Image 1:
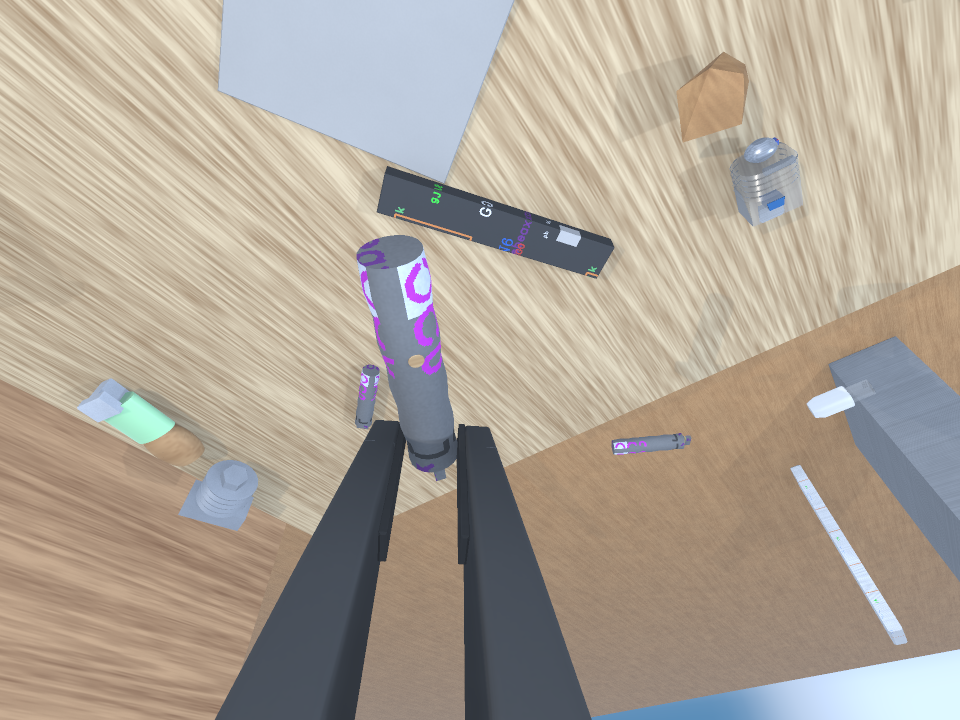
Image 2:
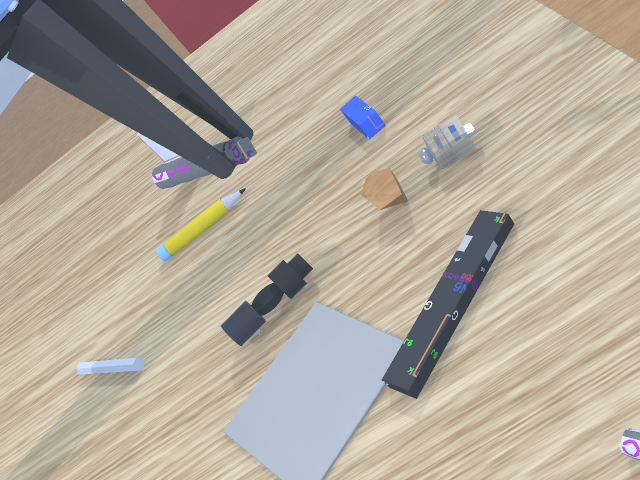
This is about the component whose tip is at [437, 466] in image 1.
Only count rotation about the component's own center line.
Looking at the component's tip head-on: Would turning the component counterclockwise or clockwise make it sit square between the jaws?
counterclockwise

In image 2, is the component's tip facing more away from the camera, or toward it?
toward

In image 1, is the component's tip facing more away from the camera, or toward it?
away
